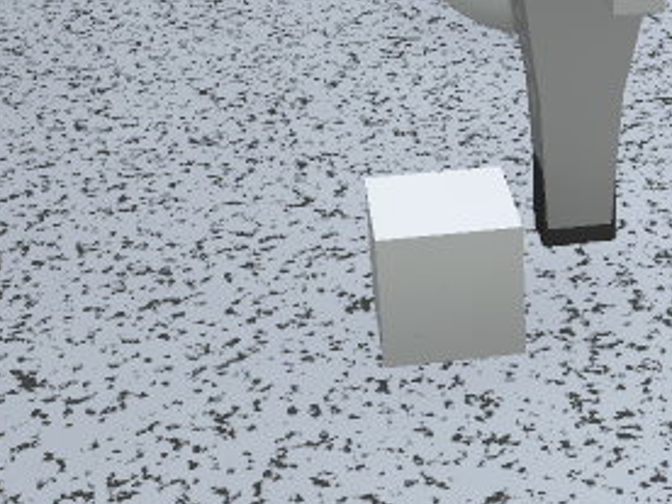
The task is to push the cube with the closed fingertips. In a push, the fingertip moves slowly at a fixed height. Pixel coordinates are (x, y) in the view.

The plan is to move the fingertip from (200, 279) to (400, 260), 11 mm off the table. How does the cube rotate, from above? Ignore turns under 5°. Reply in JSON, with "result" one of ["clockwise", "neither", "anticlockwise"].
{"result": "clockwise"}
